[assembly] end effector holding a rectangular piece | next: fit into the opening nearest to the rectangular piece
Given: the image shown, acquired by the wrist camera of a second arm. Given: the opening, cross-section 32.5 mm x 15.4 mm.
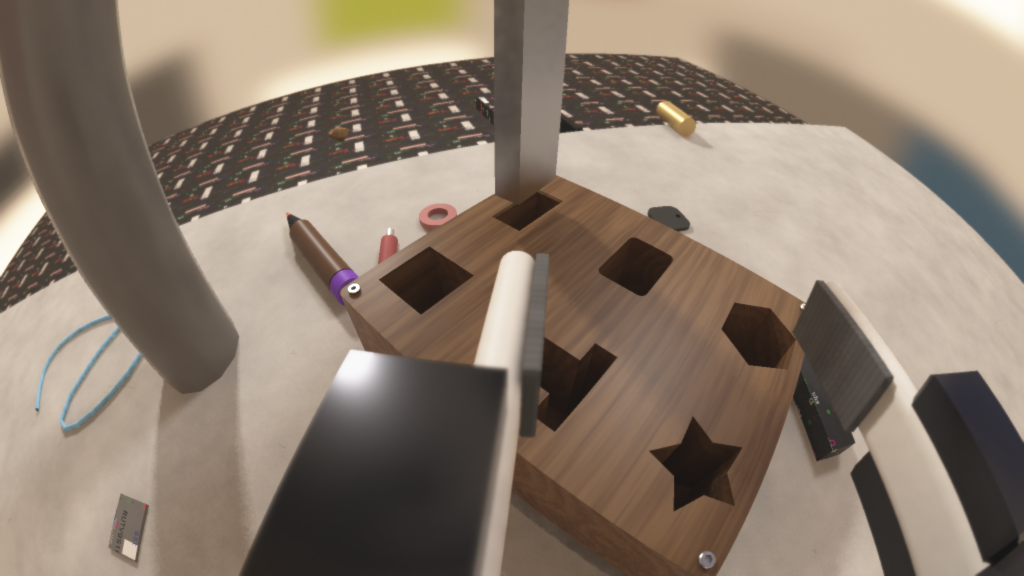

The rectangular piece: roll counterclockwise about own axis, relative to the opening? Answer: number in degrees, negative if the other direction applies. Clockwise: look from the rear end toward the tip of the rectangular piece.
4
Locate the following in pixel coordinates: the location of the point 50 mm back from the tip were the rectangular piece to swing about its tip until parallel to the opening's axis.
[530, 84]
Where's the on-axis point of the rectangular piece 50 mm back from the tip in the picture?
[530, 84]
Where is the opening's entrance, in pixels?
[528, 208]
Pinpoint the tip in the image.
[526, 186]
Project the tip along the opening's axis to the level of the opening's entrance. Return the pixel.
[525, 208]
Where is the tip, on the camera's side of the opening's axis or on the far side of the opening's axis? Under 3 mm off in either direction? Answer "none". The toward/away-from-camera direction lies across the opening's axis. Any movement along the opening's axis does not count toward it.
none
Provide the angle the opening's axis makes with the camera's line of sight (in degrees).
56°
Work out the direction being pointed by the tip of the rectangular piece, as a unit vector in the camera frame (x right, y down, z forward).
[-0.02, 0.70, 0.72]
